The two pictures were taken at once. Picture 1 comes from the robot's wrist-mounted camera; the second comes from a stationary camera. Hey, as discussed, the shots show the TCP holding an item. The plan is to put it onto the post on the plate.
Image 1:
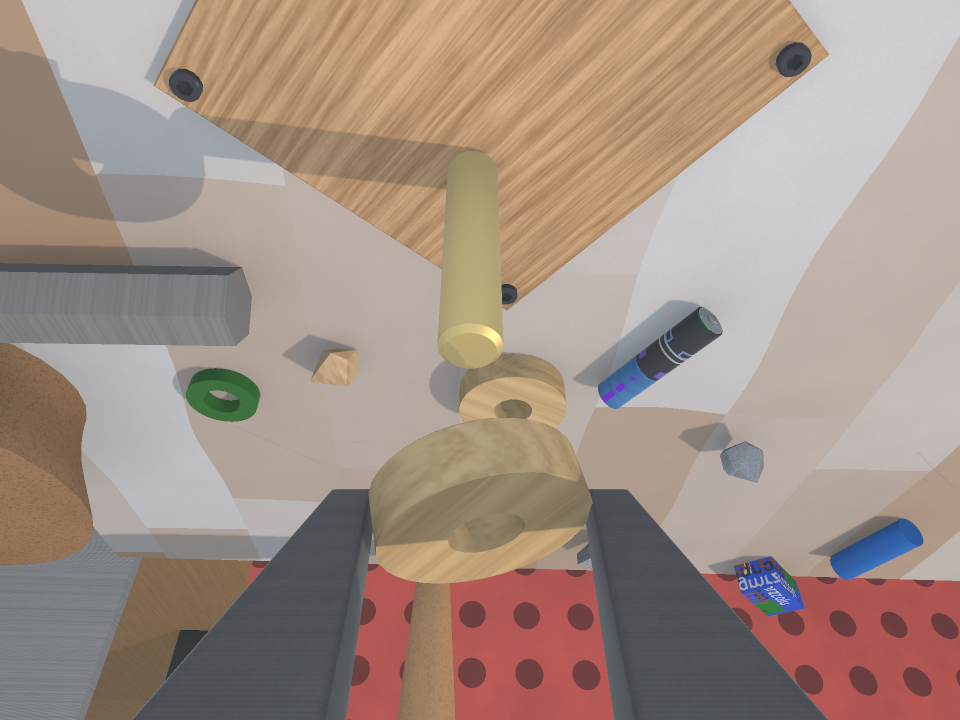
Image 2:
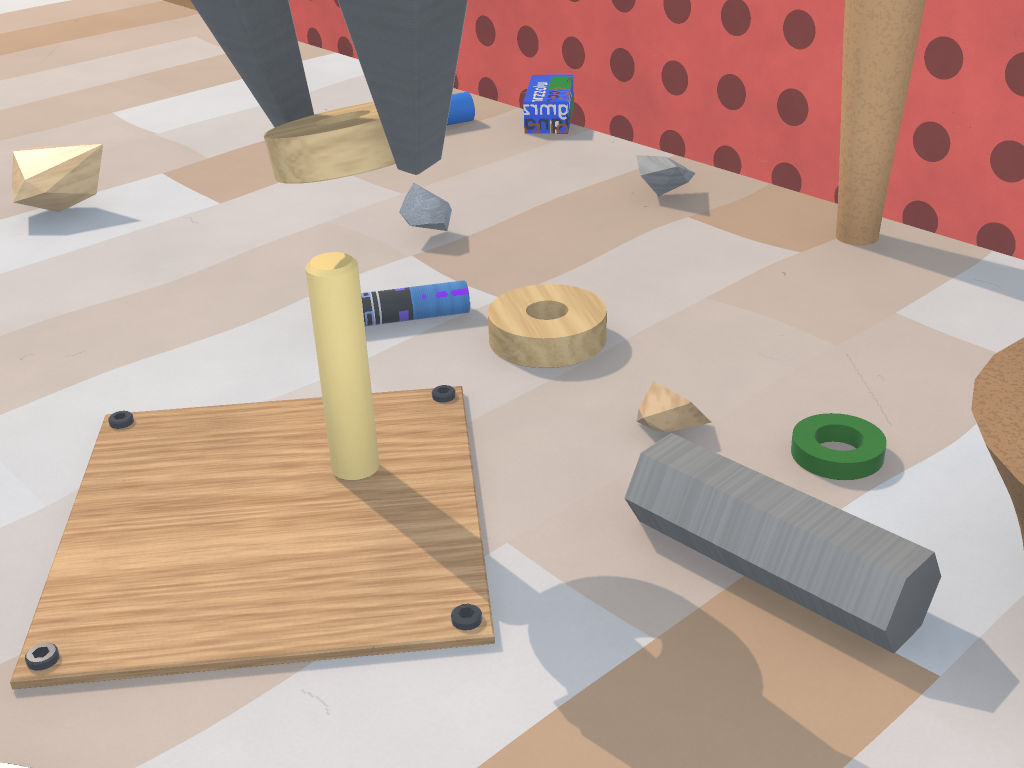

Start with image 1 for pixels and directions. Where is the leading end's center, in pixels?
(473, 480)
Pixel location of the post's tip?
(470, 351)
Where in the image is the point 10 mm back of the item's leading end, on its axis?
(486, 533)
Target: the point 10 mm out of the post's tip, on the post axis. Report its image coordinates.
(469, 394)
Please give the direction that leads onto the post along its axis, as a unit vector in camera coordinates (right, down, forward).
[0.00, -0.75, 0.66]
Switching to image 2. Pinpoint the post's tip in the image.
(331, 260)
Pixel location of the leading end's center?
(353, 161)
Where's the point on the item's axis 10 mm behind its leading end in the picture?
(342, 118)
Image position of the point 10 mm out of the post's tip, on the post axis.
(326, 220)
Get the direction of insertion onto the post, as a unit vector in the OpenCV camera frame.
[0.03, 0.86, 0.51]
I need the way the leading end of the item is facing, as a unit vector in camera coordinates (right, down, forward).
[0.19, 0.91, 0.35]
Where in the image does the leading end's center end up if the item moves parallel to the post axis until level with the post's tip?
(362, 246)
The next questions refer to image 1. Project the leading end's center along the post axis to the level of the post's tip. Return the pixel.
(474, 385)
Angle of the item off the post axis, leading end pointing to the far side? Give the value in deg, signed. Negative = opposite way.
0
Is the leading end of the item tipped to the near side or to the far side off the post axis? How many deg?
0 degrees
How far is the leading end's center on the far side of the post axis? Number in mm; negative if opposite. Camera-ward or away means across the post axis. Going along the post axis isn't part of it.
10
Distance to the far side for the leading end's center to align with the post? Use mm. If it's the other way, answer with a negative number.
-10
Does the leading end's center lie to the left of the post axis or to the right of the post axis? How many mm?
Right, 1 mm
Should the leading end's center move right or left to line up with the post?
Left
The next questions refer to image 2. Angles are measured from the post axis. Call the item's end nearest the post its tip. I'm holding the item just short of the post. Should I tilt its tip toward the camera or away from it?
Away from the camera.
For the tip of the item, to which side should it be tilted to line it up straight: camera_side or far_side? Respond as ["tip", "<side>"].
["tip", "far_side"]
